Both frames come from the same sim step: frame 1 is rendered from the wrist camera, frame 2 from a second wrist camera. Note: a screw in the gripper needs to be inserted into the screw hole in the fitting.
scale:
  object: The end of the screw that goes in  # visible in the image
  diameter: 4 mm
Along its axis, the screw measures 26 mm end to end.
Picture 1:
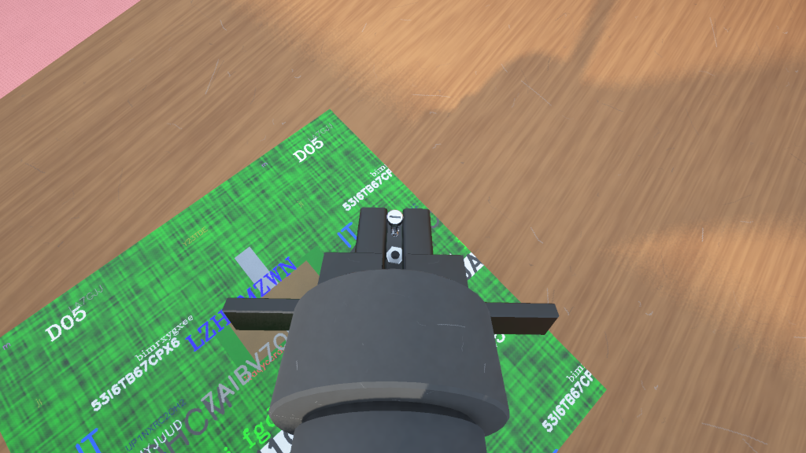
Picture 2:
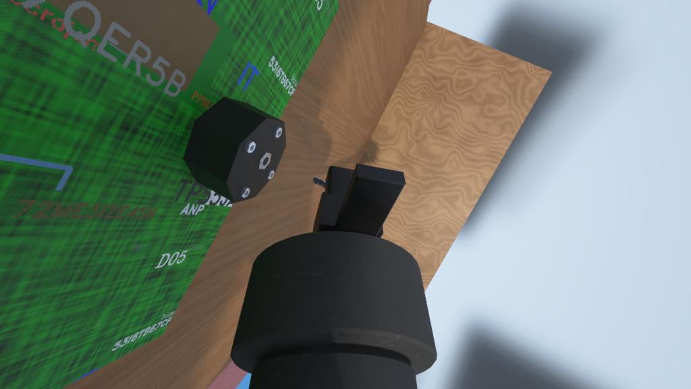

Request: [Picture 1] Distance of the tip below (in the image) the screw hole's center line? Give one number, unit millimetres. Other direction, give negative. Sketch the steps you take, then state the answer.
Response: Tip at (394, 233), screw hole at (395, 254)
Gap along the axis ≈ 29.7 mm
Pushed straight in, it lands at (394, 247)
Its miss has a component of 7.6 px toward the top of the picture
Scale that way ≈ 1.58 px/mm
Offset = 7.6 / 1.58 = 4.8 mm
Final answer: -4.8
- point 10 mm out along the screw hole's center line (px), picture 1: (395, 251)
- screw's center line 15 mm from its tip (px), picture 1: (394, 224)
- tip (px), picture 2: (313, 179)
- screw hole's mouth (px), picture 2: (265, 161)
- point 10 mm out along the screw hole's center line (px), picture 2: (280, 169)
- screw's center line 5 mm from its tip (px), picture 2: (321, 183)
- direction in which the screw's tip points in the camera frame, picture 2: [-0.88, -0.46, 0.14]
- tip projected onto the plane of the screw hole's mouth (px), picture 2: (270, 156)
